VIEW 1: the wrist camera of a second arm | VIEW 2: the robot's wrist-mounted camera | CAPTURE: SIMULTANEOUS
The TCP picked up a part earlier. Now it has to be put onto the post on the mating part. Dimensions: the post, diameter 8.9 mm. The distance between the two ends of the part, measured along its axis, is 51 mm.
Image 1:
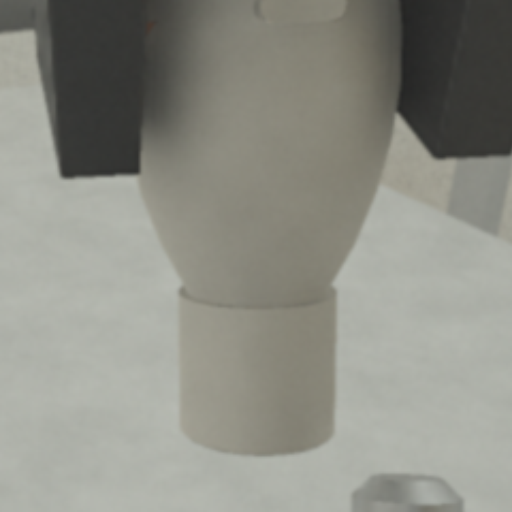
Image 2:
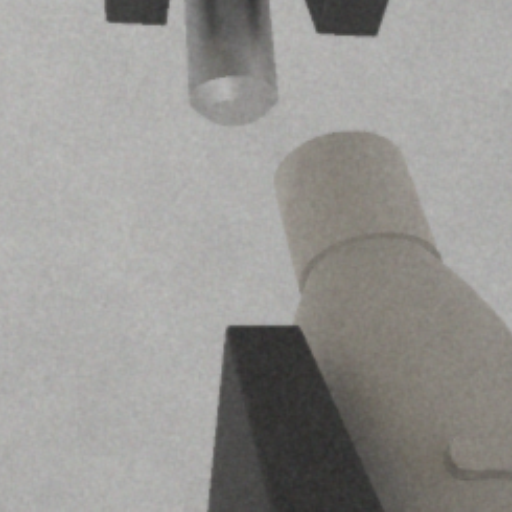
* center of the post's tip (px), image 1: (406,477)
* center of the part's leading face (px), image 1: (256,429)
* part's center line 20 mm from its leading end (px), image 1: (256,204)
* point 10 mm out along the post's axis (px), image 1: (403,357)
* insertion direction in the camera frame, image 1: [0.00, 1.00, -0.06]
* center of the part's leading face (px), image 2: (338,173)
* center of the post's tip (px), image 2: (234,113)
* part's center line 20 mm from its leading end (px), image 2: (392,347)
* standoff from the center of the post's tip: 3.6 mm
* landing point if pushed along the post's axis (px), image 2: (334,142)
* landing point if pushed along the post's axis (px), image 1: (256,470)
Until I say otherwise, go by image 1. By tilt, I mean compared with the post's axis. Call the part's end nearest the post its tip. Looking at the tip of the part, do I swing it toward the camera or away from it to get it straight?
Toward
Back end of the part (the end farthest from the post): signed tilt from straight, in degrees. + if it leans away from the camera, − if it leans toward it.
-16°
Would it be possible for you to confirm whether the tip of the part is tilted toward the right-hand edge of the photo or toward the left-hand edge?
It is tilted toward the left-hand edge.
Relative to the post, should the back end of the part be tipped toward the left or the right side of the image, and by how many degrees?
Toward the left side, 2 degrees
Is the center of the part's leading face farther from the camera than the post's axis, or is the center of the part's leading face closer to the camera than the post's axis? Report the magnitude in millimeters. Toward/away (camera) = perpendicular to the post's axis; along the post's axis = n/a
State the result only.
1.2 mm farther
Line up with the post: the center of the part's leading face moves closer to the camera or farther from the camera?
closer
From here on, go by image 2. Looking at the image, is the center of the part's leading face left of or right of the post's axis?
right
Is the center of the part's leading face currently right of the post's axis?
yes
